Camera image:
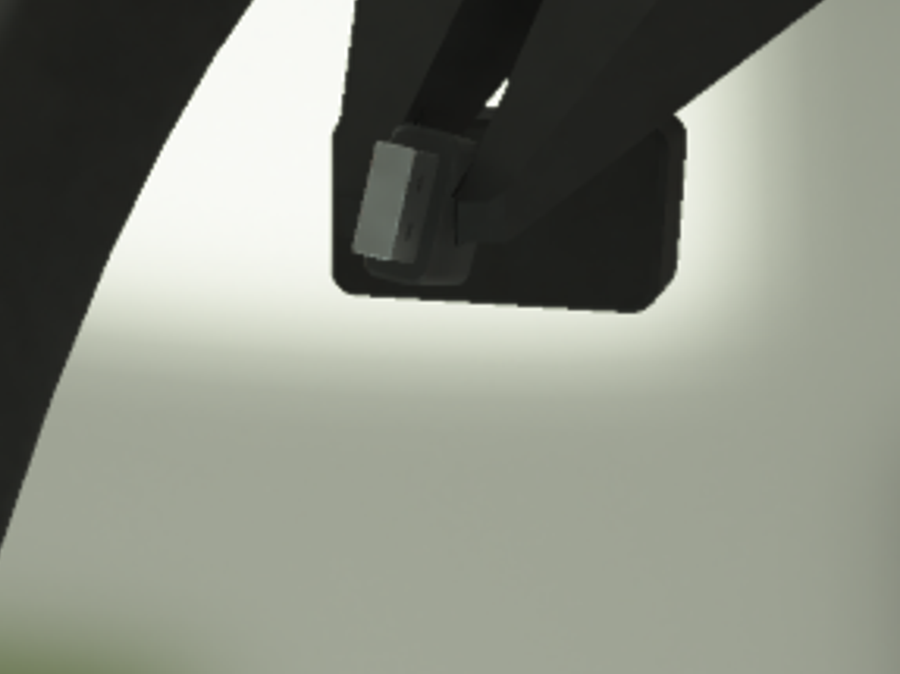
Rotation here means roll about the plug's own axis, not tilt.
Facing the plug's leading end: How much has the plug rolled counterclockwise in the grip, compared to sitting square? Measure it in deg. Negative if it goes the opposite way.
-11
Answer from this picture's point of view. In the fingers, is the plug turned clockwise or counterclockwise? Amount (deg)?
Clockwise, 11°
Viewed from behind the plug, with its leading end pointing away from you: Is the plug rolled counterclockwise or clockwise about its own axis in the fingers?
Counterclockwise
